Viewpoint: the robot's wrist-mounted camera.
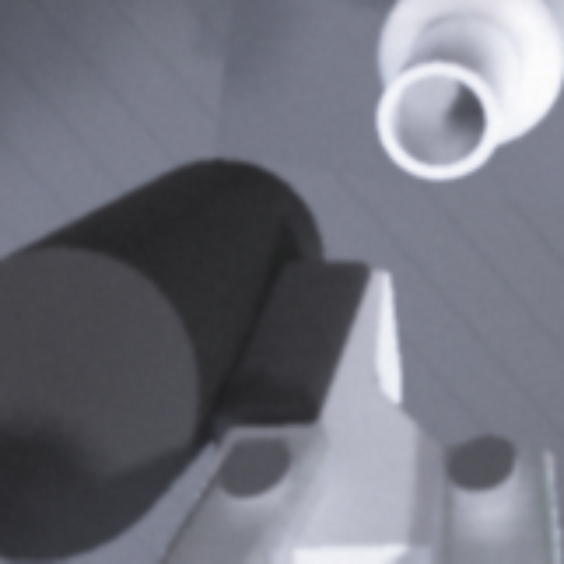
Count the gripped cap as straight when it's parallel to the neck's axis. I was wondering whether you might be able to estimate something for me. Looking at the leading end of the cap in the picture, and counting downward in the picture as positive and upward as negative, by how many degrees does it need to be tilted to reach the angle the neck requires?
-14°
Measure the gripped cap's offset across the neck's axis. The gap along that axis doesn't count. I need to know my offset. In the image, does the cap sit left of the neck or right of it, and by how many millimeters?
Left of it, 13.3 mm
